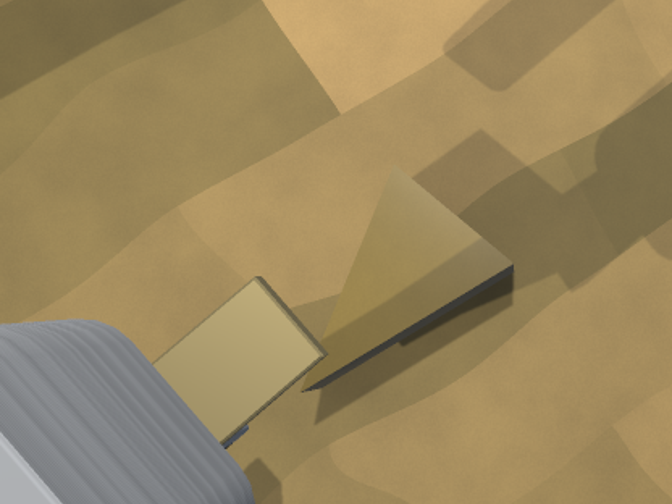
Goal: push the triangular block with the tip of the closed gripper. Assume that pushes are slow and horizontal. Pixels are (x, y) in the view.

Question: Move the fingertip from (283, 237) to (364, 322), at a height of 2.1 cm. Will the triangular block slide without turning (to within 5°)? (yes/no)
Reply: no
